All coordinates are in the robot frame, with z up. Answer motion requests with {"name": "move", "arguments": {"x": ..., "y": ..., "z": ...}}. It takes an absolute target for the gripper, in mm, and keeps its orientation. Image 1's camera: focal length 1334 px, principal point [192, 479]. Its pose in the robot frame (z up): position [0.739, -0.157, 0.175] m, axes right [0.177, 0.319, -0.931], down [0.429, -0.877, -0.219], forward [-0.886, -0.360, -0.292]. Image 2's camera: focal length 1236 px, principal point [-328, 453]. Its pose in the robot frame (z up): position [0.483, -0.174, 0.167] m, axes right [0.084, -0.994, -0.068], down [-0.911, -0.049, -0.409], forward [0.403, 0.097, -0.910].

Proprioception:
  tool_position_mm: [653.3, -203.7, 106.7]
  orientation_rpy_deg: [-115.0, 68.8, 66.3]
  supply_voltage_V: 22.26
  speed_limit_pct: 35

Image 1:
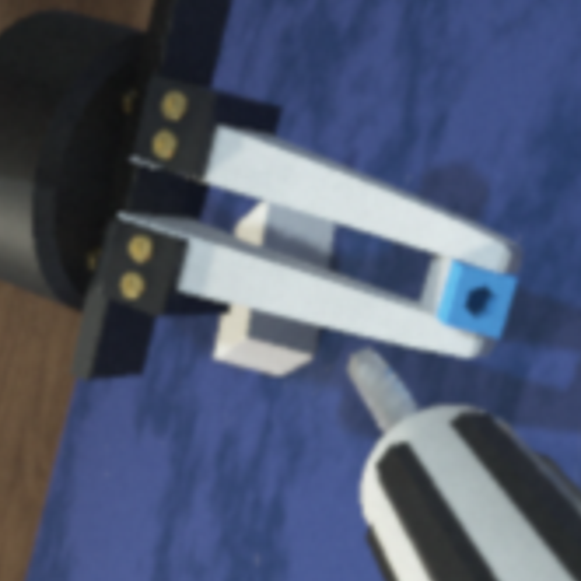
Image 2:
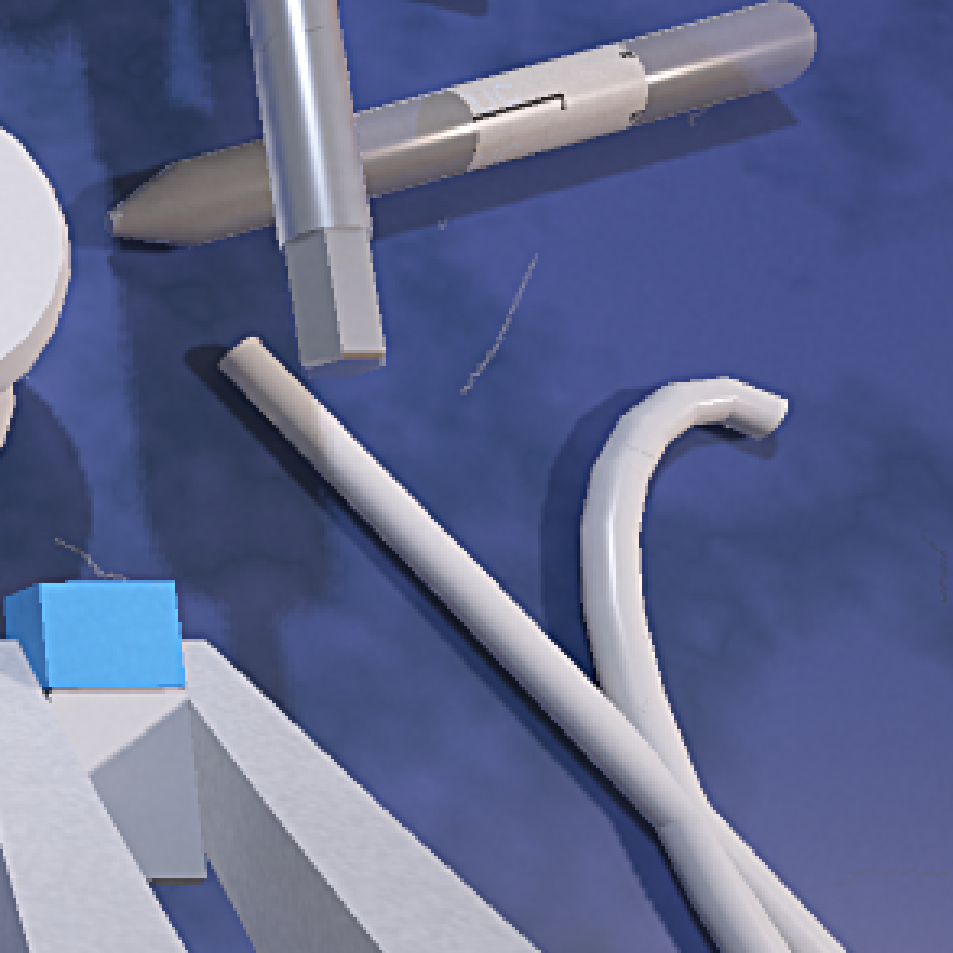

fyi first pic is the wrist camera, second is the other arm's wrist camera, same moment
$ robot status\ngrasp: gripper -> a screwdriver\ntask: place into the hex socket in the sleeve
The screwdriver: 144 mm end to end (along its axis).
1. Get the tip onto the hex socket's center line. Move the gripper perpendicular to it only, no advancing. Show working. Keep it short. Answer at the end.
Now at [653.3, -203.7, 106.7]
Move by [2.2, 15.3, -19.1]
x: 653.3 + 2.2 = 655.5
y: -203.7 + 15.3 = -188.4
z: 106.7 - 19.1 = 87.6
So: {"name": "move", "arguments": {"x": 655.5, "y": -188.4, "z": 87.6}}
